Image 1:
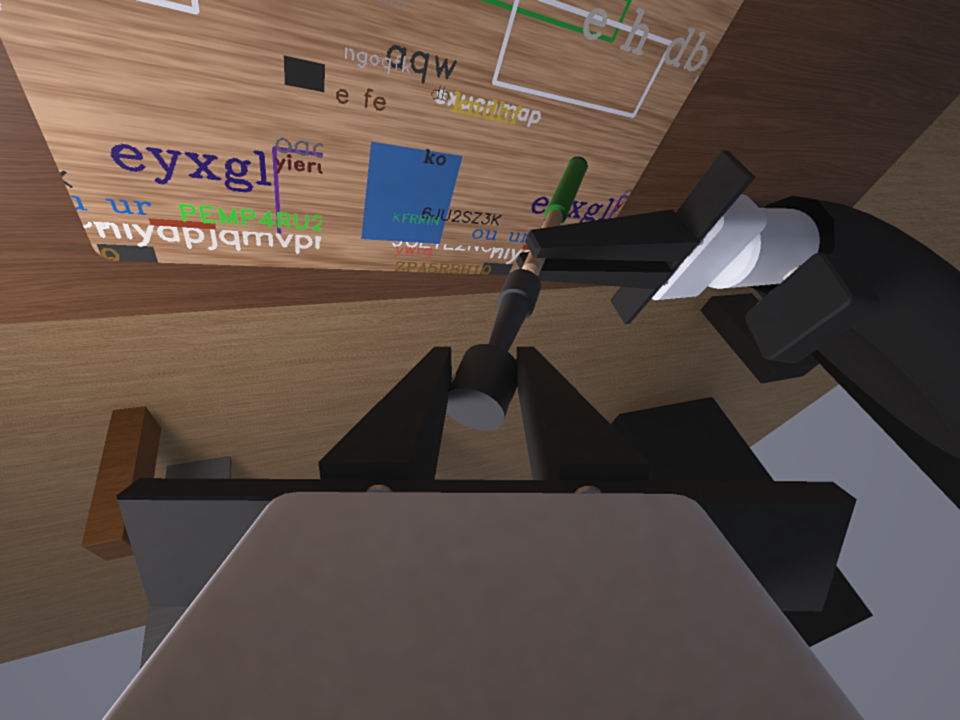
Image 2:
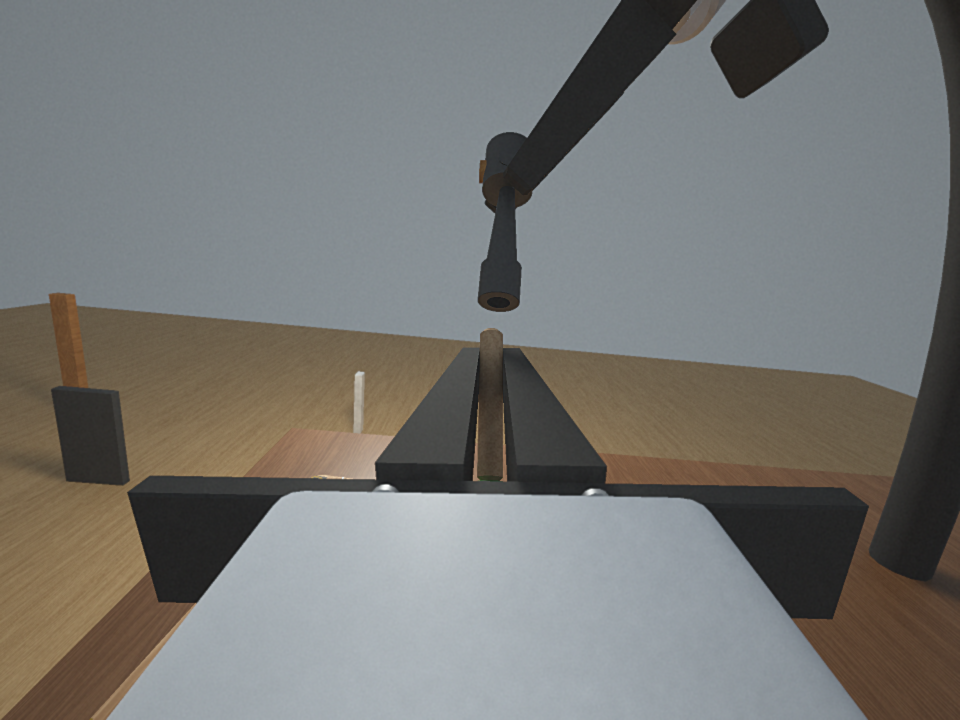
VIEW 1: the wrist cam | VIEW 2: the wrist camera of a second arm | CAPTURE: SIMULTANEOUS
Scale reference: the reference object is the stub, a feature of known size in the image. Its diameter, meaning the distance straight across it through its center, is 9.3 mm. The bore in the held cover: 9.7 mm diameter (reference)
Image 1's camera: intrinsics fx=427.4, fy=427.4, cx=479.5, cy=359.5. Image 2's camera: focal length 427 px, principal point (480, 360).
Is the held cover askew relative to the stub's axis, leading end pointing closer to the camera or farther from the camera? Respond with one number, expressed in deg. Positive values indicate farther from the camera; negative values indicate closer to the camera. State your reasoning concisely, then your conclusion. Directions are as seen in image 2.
Leading end at (498, 302)
50 mm back along its center line: (506, 205)
If it were straight, that would be at (498, 207)
The difference has a component of 2.1 px closer to the camera
At about 1.54 px/mm, that's 2.1 / 1.54 = 1.4 mm
Its rear end leans asin(1.4 / 50) = 2° that way, so its leading end points farther from the camera
Answer: 2
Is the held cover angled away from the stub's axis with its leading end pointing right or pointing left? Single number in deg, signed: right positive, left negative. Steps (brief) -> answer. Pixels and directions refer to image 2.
Leading end at (498, 302)
50 mm back along its center line: (506, 205)
If it were straight, that would be at (498, 207)
The difference has a component of 7.2 px right
At about 2.17 px/mm, that's 7.2 / 2.17 = 3.3 mm
Its rear end leans asin(3.3 / 50) = 4° that way, so its leading end points left
Answer: -4
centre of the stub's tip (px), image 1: (529, 272)
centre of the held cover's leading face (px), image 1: (523, 284)
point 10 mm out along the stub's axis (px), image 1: (524, 284)
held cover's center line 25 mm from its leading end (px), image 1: (511, 315)
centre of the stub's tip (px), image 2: (491, 330)
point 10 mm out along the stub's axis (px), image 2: (491, 309)
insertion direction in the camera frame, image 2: [-0.02, 0.93, -0.38]
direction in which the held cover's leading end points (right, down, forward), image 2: [-0.08, 0.93, -0.35]
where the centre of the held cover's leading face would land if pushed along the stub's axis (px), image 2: (498, 331)
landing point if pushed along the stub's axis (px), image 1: (530, 268)
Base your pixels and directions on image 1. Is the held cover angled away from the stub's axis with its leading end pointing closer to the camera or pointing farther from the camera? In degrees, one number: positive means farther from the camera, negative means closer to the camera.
4
